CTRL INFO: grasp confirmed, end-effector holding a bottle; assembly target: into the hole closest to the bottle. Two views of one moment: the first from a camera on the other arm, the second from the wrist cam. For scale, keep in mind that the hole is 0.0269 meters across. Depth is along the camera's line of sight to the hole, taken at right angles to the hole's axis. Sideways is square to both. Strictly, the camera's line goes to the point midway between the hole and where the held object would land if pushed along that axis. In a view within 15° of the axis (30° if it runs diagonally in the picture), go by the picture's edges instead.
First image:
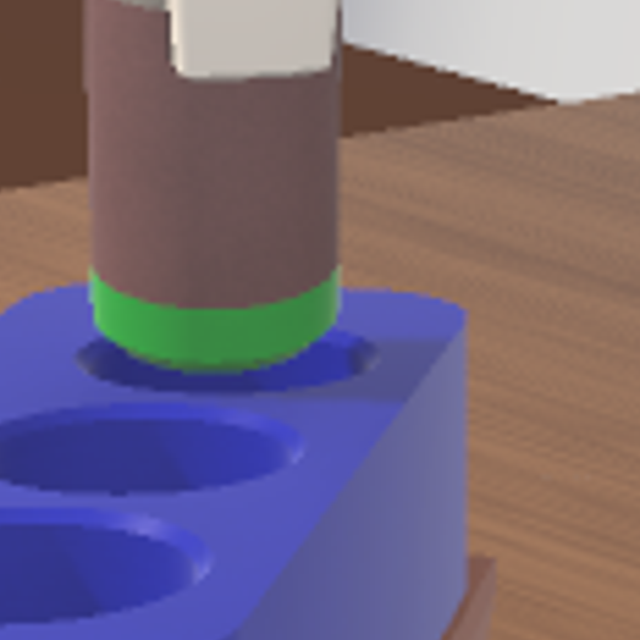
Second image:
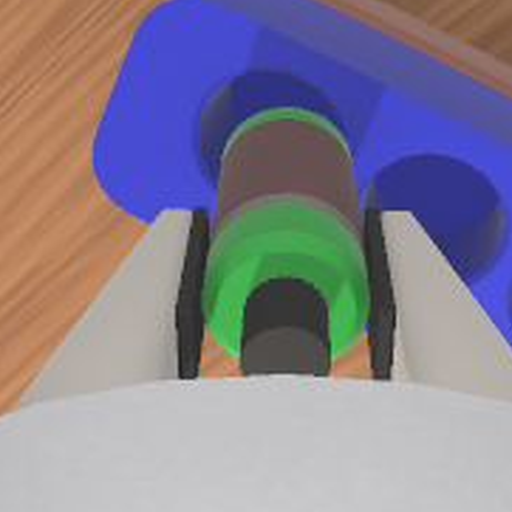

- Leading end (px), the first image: (216, 328)
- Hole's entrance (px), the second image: (268, 144)
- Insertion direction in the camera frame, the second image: [0.22, -0.38, 0.90]
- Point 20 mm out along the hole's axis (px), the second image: (241, 188)
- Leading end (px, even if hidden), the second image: (286, 163)
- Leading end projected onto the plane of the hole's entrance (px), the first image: (216, 366)
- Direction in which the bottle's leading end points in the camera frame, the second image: [0.02, -0.42, 0.91]
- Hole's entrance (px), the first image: (228, 355)
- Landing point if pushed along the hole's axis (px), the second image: (291, 155)
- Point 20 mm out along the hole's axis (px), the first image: (226, 149)
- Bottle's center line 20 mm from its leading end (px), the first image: (214, 131)
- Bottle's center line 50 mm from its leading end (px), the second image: (285, 317)
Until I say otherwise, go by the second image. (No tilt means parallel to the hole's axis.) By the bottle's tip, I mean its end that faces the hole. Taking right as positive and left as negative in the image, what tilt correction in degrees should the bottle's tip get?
11°
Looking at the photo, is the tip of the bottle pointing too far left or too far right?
It's pointing too far left.
